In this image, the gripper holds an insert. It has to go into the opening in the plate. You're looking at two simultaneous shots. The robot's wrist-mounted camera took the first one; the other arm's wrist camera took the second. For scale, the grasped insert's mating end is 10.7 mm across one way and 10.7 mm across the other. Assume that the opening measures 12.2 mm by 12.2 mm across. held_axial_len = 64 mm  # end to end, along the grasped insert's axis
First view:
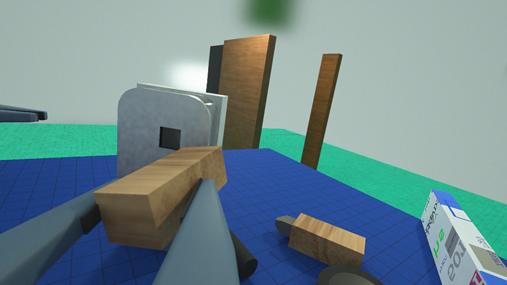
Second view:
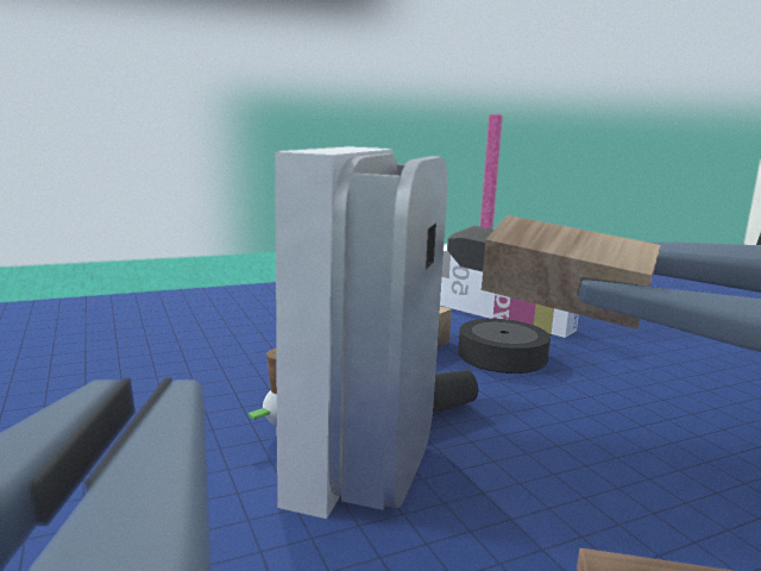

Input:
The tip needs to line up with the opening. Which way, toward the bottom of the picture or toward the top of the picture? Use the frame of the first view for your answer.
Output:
Up
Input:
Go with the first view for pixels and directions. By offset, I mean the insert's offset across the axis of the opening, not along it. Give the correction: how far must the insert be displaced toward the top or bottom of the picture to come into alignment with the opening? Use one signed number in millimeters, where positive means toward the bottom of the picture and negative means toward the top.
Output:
-8.0 mm
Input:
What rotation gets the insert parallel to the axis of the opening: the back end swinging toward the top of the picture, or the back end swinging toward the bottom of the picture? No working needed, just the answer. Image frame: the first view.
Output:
Up
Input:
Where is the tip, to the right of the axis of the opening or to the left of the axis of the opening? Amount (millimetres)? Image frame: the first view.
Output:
Right, 28.1 mm
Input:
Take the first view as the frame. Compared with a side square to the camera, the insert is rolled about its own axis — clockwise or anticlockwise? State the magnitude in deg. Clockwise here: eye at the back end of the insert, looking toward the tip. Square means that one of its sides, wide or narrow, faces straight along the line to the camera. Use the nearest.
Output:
Clockwise, 30°
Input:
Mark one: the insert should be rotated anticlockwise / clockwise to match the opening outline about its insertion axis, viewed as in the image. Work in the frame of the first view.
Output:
clockwise
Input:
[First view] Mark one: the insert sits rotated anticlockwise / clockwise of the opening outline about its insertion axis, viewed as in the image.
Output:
anticlockwise
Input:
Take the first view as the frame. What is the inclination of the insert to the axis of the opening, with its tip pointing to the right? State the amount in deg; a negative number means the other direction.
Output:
11
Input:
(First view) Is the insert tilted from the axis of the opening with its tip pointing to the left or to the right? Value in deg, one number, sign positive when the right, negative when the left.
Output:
11
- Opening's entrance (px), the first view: (169, 138)
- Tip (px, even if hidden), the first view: (219, 154)
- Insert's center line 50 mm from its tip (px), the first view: (157, 198)
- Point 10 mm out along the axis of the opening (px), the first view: (161, 142)
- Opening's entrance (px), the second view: (431, 246)
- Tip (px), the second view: (449, 242)
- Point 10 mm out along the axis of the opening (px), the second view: (464, 249)
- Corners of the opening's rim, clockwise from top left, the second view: (427, 228), (436, 222), (433, 262), (425, 270)
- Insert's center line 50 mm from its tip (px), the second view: (601, 275)
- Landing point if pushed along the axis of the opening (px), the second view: (447, 241)
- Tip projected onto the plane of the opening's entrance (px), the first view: (219, 153)
